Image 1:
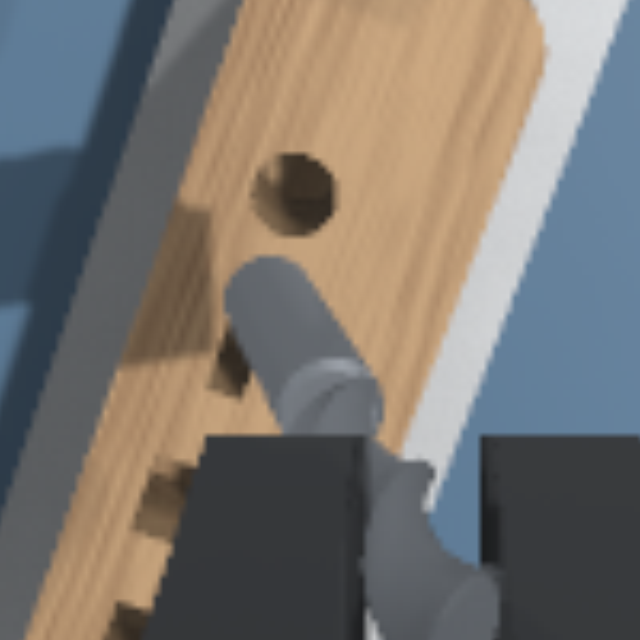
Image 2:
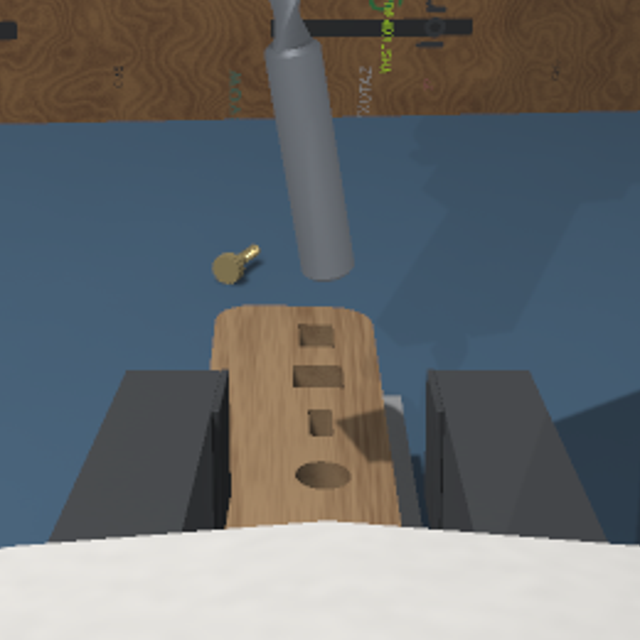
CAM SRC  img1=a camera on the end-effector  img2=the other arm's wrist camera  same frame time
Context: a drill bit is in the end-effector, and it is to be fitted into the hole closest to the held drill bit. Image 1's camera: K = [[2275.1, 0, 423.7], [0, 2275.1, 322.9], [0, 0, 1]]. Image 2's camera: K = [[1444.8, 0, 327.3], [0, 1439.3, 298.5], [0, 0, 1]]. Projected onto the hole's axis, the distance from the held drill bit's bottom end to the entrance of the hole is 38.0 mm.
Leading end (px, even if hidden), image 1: (267, 297)
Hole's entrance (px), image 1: (294, 195)
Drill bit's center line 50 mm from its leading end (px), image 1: (352, 447)
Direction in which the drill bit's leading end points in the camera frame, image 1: [-0.20, -0.25, 0.95]
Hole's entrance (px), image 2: (323, 475)
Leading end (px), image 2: (329, 272)
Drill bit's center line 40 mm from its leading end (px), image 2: (292, 46)
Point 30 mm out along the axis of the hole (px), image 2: (330, 321)
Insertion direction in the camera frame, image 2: [-0.04, 0.92, 0.39]
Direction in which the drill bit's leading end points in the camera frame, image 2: [0.15, 0.88, 0.45]
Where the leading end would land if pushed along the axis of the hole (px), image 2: (320, 467)
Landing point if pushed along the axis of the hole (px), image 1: (289, 219)

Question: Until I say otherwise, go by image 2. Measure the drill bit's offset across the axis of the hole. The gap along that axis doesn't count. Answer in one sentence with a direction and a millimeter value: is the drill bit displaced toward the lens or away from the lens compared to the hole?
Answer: It is displaced 3 mm away from the lens.

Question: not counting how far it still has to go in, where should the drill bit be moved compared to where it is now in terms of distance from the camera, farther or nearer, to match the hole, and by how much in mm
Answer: nearer, 3 mm

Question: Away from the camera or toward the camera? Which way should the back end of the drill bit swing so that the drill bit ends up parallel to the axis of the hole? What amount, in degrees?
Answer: Away, 4 degrees

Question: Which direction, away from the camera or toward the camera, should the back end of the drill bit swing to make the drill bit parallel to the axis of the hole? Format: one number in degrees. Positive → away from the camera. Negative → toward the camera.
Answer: 4

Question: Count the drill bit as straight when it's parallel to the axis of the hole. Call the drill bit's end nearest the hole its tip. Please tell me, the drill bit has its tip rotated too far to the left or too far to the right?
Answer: Too far to the right.

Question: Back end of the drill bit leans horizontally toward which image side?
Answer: Left
